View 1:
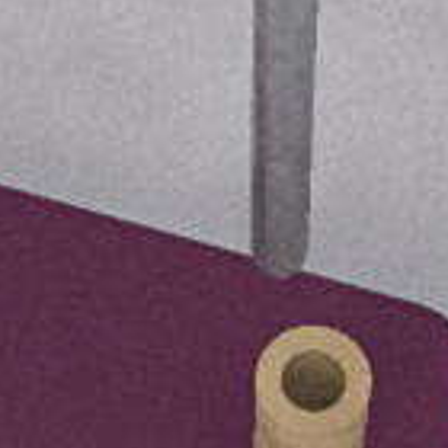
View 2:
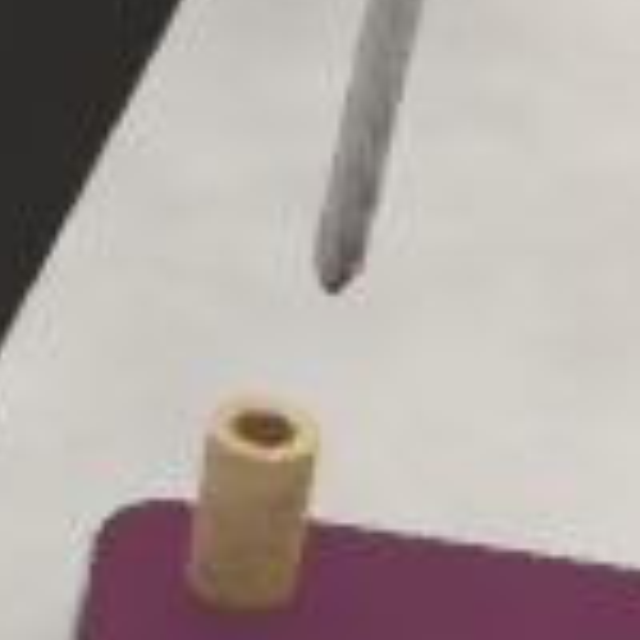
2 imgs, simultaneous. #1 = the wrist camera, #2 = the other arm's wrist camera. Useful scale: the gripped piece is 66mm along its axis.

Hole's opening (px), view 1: [313, 379]
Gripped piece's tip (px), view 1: [279, 270]
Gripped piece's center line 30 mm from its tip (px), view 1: [283, 59]
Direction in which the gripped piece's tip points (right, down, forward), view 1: [-0.02, 0.67, 0.74]
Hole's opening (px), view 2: [264, 428]
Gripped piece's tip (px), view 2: [332, 287]
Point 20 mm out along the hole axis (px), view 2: [291, 256]
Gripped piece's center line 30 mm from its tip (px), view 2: [390, 25]
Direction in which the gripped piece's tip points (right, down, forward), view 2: [-0.01, 0.76, 0.65]
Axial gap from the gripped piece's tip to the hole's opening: 17.9 mm
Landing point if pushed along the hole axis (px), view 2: [306, 441]
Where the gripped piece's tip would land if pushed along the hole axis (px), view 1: [276, 354]
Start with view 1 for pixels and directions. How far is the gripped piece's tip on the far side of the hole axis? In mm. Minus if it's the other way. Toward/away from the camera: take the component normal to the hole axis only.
+2.3
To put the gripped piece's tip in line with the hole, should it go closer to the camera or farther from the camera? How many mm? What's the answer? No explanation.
Closer, 2.3 mm
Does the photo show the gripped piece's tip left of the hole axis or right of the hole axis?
Left
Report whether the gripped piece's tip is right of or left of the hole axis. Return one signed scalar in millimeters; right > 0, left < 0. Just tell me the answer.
-3.8
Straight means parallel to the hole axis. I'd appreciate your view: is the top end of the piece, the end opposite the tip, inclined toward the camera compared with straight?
No
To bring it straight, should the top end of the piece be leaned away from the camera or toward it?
Lean it 6 degrees toward the camera.
